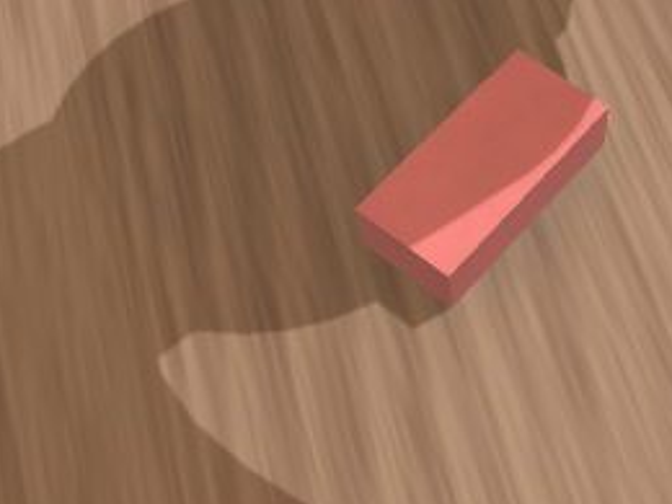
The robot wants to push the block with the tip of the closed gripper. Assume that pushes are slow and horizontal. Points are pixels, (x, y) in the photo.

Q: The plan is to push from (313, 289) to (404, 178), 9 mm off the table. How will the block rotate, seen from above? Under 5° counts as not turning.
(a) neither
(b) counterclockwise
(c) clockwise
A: c
